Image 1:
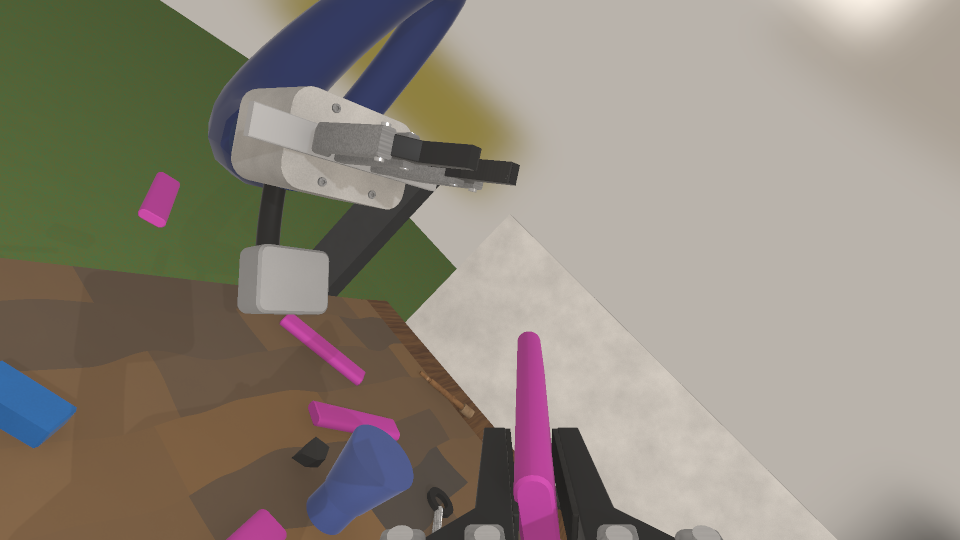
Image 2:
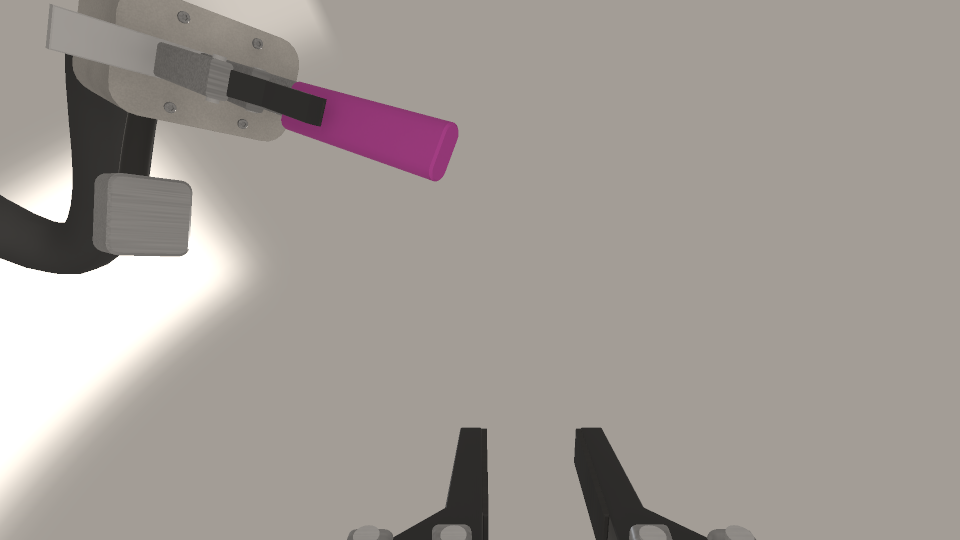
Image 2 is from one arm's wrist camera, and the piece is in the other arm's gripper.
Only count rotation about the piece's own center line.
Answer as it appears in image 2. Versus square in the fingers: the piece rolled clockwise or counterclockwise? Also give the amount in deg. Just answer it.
clockwise, 8.8 deg
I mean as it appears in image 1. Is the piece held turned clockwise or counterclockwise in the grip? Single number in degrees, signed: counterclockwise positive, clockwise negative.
8.8
